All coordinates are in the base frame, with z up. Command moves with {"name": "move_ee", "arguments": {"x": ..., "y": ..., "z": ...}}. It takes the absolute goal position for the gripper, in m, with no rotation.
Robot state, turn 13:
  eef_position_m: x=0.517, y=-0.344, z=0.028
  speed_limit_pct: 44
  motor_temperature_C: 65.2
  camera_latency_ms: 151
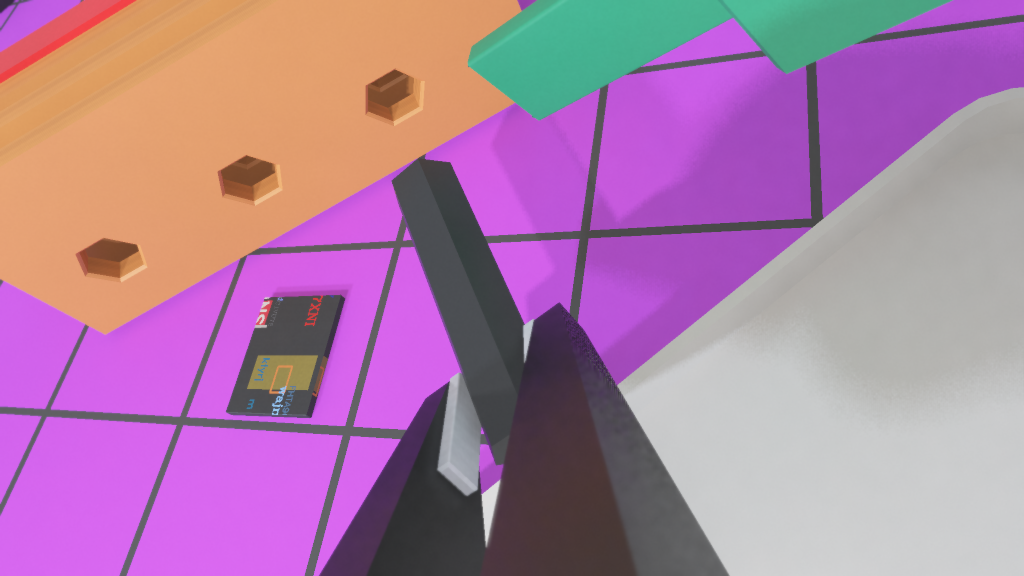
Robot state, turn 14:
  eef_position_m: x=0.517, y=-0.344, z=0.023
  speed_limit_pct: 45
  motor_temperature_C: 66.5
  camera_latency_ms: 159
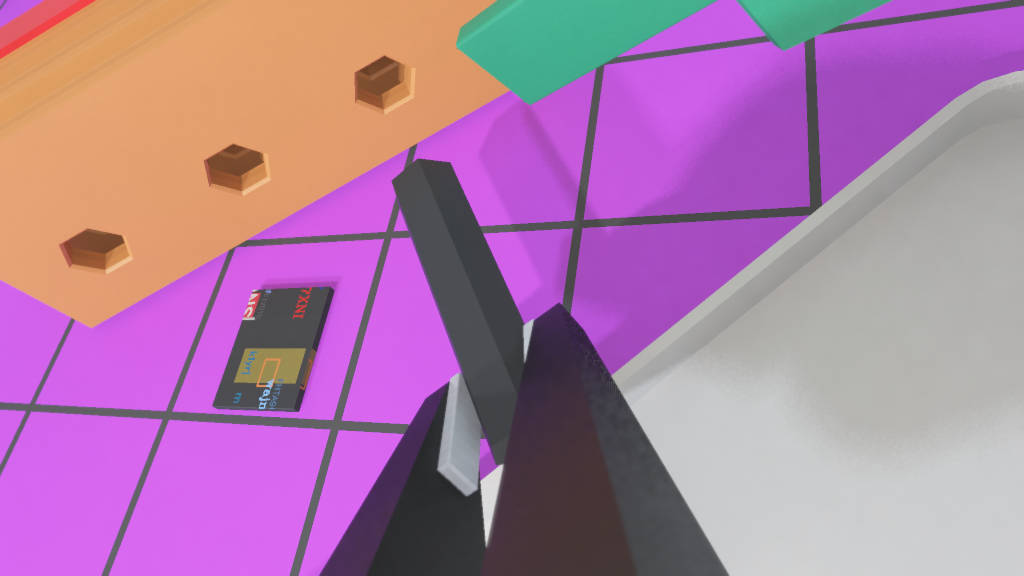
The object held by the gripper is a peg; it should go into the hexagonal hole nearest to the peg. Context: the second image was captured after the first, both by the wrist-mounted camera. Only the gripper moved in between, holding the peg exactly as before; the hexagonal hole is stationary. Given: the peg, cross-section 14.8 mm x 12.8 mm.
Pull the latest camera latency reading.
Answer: 159 ms
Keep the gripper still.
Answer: {"name": "move_ee", "arguments": {"x": 0.517, "y": -0.344, "z": 0.023}}
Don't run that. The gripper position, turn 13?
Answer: x=0.517, y=-0.344, z=0.028
